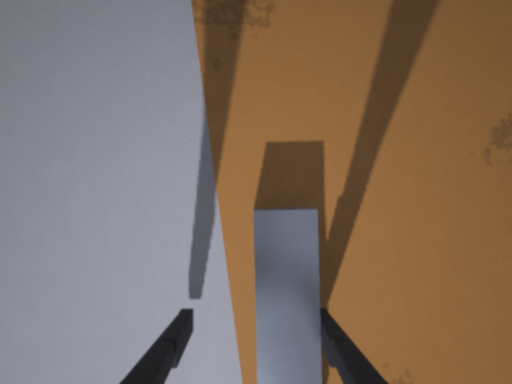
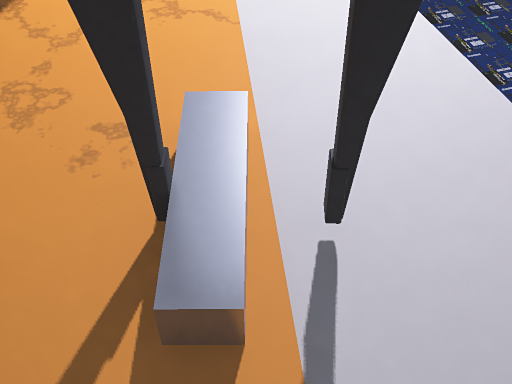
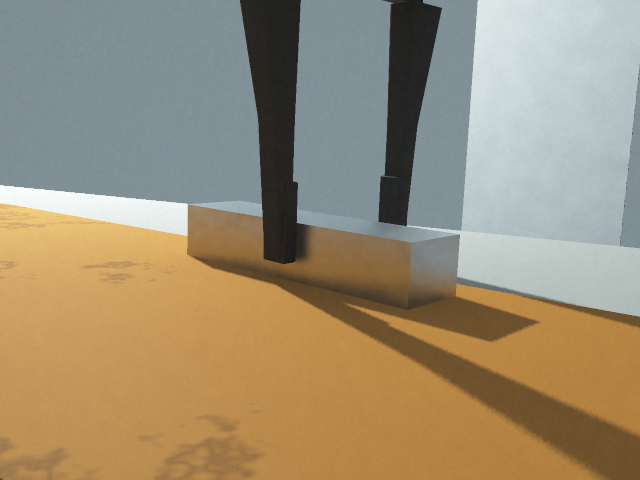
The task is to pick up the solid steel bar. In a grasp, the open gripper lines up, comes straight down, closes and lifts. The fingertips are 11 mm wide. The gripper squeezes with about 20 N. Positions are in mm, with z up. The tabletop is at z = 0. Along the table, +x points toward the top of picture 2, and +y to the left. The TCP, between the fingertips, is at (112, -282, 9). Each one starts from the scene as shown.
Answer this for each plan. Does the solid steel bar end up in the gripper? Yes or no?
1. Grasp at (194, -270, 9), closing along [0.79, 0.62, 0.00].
No
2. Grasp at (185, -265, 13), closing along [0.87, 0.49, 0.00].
No
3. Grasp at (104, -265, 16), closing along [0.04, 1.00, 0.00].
Yes
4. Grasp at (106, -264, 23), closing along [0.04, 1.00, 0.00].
Yes
